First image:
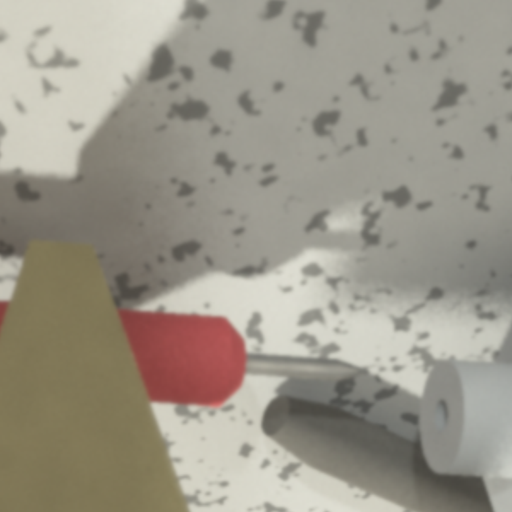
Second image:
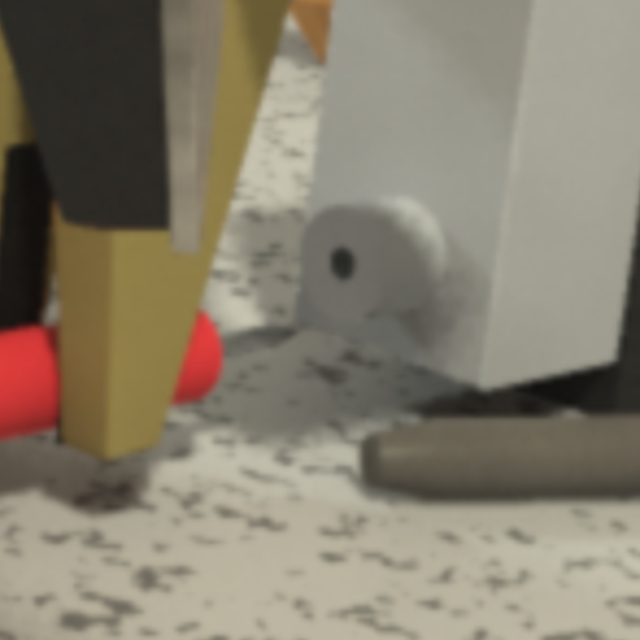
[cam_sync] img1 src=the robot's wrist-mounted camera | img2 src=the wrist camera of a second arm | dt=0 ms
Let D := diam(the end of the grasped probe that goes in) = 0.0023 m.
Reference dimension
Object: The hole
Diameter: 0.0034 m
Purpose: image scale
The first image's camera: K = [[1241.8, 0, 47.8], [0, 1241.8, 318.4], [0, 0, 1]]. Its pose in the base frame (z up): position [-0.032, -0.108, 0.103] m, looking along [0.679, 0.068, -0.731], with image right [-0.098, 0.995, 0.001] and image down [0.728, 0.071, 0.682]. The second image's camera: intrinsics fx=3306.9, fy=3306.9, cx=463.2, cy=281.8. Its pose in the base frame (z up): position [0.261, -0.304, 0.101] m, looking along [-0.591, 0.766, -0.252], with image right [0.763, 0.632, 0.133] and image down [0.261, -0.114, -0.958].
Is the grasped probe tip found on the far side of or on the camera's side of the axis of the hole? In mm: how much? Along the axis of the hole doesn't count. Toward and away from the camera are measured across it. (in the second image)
far side, 1.9 mm
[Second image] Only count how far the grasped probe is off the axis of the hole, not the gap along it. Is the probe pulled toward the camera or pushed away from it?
pushed
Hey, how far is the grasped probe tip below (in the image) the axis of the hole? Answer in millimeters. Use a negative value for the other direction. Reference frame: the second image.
+5.8
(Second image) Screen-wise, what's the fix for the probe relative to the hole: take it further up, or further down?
Take it further up on the screen.
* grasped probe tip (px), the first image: [368, 371]
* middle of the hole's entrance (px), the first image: [441, 415]
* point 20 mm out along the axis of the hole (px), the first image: [247, 402]
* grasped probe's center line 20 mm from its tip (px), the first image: [180, 358]
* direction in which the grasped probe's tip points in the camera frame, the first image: [1.00, 0.07, 0.07]
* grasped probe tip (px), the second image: [296, 331]
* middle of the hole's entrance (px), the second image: [342, 263]
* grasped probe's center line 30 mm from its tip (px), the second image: [77, 372]
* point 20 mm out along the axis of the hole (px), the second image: [203, 286]
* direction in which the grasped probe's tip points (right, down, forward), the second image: [0.63, -0.11, 0.77]
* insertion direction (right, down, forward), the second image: [0.63, -0.11, 0.77]
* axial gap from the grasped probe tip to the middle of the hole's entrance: 6.2 mm
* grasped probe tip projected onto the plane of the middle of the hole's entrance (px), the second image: [338, 323]
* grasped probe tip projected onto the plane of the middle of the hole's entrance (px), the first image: [426, 375]
